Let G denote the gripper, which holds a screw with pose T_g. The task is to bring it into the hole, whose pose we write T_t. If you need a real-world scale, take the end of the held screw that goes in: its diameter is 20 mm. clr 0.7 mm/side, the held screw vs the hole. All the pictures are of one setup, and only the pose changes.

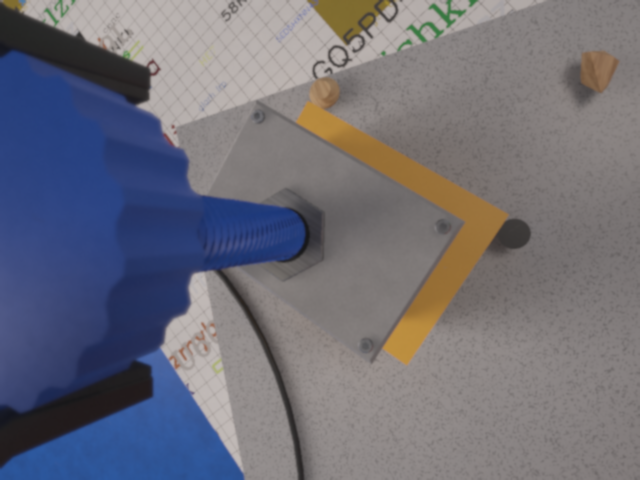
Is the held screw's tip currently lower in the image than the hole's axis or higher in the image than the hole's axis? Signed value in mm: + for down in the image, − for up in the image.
-1
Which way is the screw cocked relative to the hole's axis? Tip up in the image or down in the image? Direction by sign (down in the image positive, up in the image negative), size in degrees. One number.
0.0
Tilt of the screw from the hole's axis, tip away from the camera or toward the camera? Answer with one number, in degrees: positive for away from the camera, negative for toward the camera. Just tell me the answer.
0.0
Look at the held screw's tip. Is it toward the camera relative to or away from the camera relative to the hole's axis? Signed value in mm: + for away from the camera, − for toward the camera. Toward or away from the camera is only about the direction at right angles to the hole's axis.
0
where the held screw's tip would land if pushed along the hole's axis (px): (283, 233)

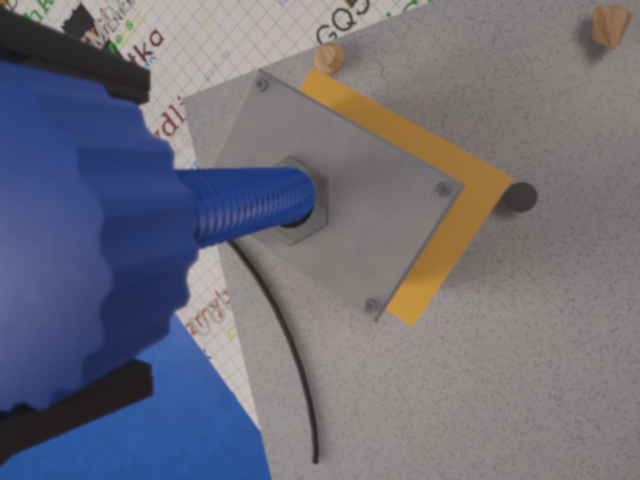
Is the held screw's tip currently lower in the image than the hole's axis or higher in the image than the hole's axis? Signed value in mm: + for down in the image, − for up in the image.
-3
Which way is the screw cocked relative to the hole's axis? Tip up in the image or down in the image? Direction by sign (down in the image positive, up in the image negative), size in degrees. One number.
-4.6
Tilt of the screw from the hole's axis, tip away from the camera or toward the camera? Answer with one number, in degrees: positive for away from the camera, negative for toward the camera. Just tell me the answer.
-1.4
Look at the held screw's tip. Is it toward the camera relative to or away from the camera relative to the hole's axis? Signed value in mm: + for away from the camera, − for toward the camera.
-4
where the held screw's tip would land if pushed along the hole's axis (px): (299, 194)

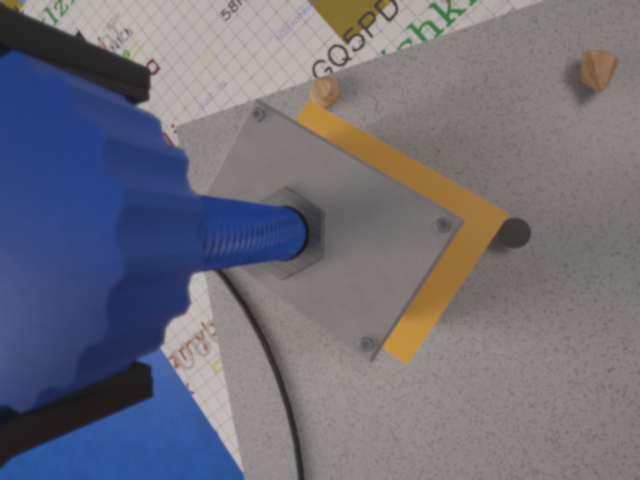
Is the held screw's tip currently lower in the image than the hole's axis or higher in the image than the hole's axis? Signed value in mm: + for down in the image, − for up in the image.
0
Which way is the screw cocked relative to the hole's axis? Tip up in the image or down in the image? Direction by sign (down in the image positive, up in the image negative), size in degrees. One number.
0.0
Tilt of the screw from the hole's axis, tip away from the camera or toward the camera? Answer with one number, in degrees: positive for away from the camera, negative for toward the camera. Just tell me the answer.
0.0
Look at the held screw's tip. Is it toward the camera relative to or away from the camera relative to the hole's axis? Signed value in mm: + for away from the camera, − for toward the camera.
0
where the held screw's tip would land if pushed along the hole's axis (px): (283, 233)

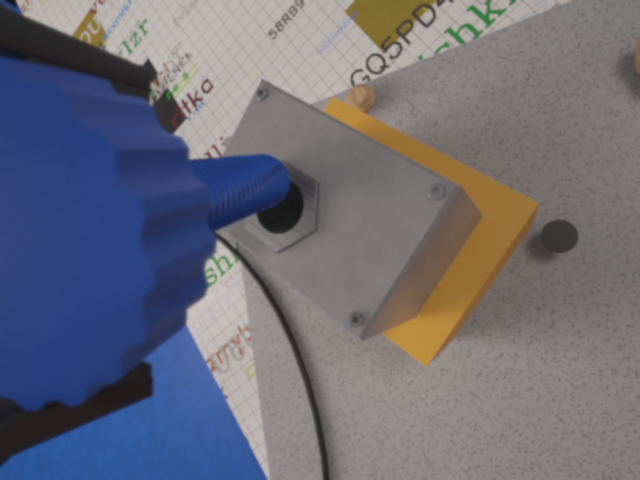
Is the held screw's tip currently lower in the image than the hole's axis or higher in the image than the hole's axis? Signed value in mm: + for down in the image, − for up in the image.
-8
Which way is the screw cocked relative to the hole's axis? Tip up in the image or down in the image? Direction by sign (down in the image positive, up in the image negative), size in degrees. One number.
-11.9
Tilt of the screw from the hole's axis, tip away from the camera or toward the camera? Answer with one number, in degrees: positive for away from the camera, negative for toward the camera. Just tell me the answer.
17.7
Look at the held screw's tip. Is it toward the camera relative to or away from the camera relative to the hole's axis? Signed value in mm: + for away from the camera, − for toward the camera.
6
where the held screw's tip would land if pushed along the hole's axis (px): (272, 183)

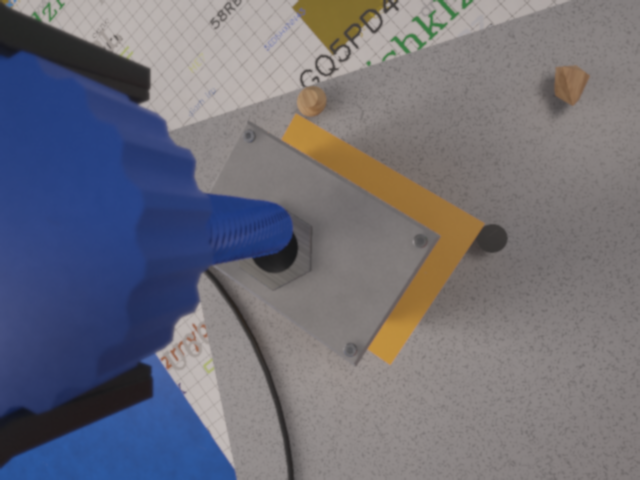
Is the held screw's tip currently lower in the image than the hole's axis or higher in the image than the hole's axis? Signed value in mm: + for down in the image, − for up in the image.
-8
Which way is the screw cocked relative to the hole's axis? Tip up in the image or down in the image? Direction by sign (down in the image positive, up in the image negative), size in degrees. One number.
-0.9
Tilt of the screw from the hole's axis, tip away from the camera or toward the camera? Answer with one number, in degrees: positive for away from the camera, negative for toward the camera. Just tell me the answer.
1.9
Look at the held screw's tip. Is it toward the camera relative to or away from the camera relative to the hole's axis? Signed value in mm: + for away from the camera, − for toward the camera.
-3
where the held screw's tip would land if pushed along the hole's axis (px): (280, 227)

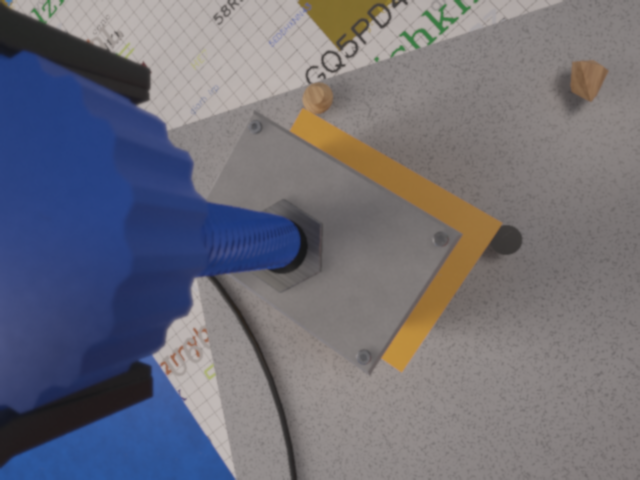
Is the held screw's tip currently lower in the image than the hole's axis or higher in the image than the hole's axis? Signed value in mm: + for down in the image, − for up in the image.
-2
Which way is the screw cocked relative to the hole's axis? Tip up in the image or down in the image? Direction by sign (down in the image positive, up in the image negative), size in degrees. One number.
1.8
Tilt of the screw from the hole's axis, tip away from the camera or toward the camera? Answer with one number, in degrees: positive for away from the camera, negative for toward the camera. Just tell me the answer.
0.1
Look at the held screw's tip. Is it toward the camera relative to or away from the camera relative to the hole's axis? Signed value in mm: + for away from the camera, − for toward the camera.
1
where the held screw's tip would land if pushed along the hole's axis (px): (277, 241)

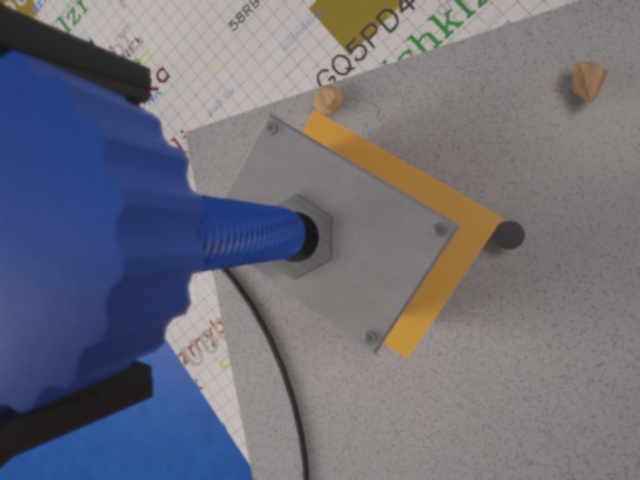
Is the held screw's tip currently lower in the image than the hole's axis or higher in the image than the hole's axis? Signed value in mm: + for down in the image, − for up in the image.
-1
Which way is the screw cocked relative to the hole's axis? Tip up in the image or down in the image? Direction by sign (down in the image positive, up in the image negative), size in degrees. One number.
0.0
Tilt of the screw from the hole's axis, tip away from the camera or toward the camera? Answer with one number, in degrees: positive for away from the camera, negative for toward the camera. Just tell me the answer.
0.0
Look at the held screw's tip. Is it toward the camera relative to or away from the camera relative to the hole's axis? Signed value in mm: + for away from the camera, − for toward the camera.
-1
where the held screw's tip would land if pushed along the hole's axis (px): (297, 233)

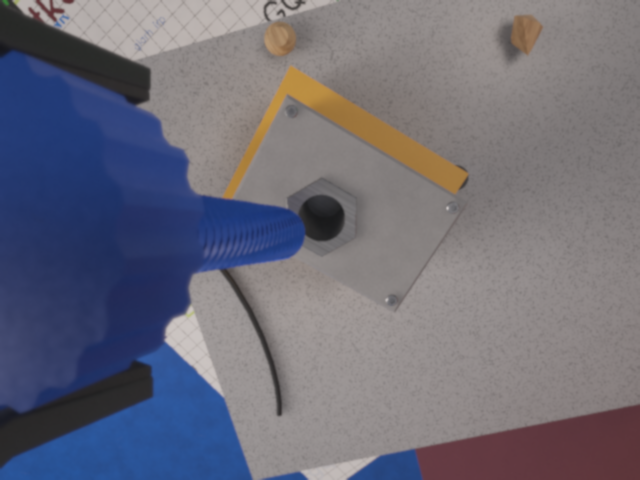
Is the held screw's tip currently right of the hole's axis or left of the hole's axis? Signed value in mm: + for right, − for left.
-14
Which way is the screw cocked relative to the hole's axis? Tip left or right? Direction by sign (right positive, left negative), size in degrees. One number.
14.9
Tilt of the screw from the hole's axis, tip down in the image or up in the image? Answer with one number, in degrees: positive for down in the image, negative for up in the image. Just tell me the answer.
12.2
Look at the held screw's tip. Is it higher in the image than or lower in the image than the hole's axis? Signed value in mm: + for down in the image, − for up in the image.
0
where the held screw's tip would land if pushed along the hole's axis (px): (290, 218)
